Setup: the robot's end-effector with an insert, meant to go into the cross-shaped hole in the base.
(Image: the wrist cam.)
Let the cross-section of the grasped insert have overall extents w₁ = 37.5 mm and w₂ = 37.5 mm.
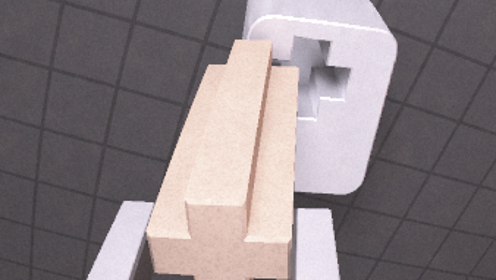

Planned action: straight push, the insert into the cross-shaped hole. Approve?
No. Swing the insert's back end 6° right, pivoting on its tip. Roll it 7° clockwise, as seen from its back end. Move the insert 22.0 mm right and 5.9 mm farther from the camera. Then slide it straight in.
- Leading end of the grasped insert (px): (253, 81)
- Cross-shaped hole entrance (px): (305, 80)
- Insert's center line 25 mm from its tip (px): (247, 109)
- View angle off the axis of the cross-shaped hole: 27°
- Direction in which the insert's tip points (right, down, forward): [-0.07, -0.53, 0.85]
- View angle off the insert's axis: 26°
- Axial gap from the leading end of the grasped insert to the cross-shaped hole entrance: 6.1 mm
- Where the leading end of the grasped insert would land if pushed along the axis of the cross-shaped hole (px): (253, 74)
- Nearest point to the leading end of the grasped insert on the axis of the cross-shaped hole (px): (306, 86)
